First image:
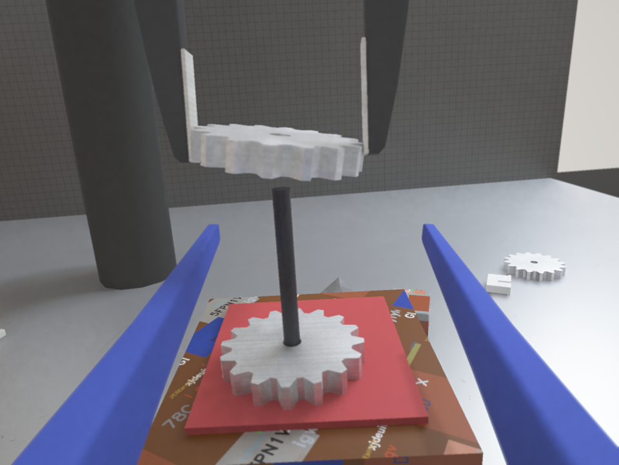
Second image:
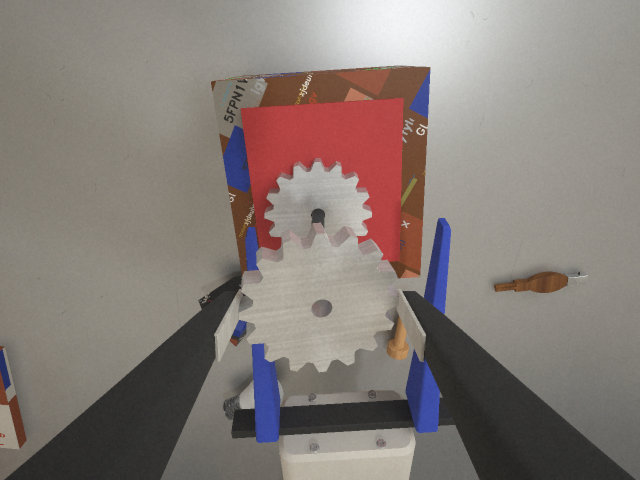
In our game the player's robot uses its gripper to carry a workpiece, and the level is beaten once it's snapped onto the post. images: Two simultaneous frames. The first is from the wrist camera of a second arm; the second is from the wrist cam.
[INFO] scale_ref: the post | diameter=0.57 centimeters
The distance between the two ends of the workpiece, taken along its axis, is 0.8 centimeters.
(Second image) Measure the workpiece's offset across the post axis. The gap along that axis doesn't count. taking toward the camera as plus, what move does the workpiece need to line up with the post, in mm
+4 mm
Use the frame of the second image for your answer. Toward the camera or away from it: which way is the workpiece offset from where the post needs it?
Away
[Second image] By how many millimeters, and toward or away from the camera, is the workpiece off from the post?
4 mm away from the camera.
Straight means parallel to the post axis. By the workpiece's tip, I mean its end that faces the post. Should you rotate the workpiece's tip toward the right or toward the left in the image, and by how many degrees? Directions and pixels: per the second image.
Toward the right, 9°
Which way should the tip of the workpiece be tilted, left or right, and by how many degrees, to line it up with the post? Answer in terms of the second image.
Right, 9 degrees
